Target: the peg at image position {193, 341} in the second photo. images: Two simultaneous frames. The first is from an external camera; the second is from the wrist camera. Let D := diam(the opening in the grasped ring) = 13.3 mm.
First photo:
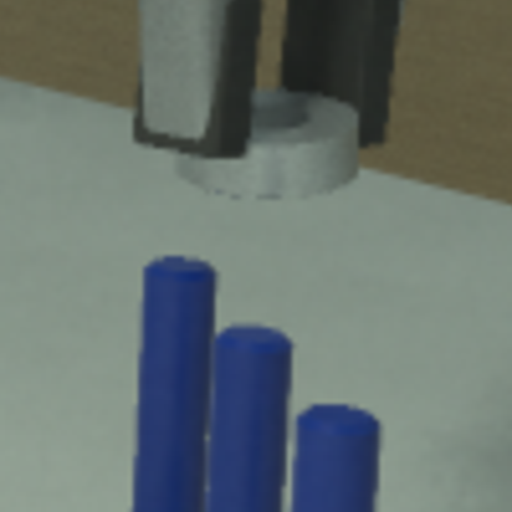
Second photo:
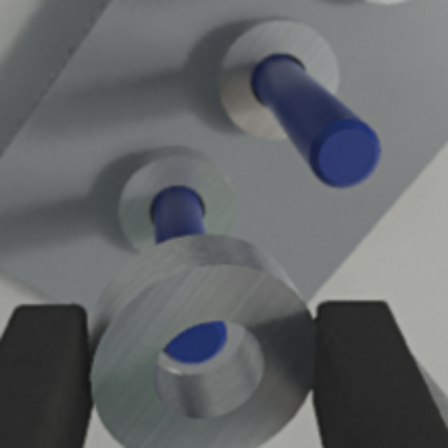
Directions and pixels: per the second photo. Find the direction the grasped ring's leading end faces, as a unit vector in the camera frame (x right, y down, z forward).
[-0.21, -0.28, 0.94]
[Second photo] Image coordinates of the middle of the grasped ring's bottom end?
[196, 330]
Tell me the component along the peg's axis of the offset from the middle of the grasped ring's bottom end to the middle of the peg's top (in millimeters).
17.6 mm
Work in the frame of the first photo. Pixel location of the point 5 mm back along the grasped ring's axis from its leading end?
[266, 138]
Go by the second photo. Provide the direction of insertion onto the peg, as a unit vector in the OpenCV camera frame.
[-0.10, -0.30, 0.95]
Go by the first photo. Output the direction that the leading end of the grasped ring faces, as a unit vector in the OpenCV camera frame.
[0.06, 0.97, 0.24]
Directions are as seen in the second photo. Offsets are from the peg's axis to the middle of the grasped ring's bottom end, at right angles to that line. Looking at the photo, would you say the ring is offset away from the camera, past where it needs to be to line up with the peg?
No
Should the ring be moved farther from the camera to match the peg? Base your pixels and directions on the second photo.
Yes
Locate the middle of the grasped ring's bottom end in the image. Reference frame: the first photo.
[266, 169]
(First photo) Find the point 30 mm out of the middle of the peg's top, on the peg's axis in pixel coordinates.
[190, 74]
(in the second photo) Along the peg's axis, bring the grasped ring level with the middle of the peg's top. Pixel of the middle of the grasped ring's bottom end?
[186, 263]
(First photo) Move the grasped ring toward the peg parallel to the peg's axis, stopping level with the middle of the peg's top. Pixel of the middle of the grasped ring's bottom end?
[260, 281]
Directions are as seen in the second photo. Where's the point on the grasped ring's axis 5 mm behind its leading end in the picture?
[204, 353]
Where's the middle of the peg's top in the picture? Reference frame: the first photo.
[180, 263]
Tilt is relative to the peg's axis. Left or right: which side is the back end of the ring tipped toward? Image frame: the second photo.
Right
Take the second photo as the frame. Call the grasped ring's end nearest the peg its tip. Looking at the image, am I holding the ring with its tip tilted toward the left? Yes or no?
Yes
